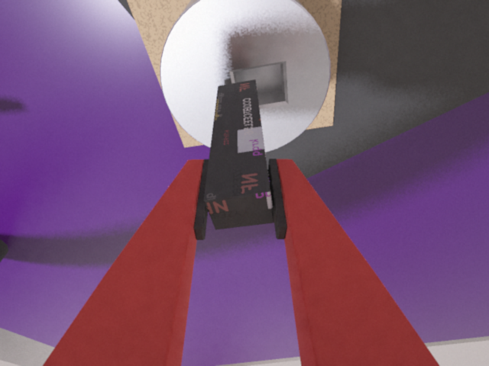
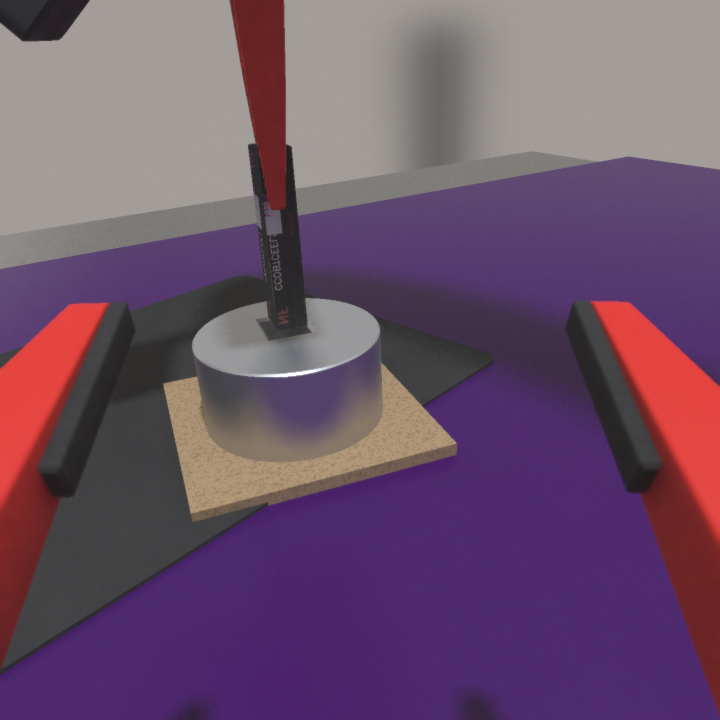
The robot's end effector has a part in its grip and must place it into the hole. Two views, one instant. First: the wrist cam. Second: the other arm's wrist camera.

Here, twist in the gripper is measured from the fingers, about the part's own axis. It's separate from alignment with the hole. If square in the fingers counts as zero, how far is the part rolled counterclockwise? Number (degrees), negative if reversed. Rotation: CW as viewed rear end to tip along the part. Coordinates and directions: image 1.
+10
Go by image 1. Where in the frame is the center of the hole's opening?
(260, 88)
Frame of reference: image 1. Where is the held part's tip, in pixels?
(239, 95)
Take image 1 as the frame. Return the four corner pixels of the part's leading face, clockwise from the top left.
(217, 85), (255, 78), (259, 105), (223, 110)
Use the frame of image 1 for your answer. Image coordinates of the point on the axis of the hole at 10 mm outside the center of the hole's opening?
(261, 97)
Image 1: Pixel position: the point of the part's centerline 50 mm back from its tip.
(240, 162)
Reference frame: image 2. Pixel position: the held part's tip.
(287, 321)
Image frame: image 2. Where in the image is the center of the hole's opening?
(285, 325)
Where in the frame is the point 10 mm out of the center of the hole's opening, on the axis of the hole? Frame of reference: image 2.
(282, 304)
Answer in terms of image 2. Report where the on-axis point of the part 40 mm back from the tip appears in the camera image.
(278, 229)
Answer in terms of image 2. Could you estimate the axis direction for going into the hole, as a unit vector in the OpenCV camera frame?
[0.05, 0.89, 0.45]
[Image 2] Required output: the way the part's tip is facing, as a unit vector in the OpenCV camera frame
[0.05, 0.90, 0.44]
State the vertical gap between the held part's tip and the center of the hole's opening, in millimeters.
6.0 mm
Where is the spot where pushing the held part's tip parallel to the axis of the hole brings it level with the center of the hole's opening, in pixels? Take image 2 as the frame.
(288, 334)
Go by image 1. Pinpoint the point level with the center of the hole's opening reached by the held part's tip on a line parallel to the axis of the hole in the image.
(239, 90)
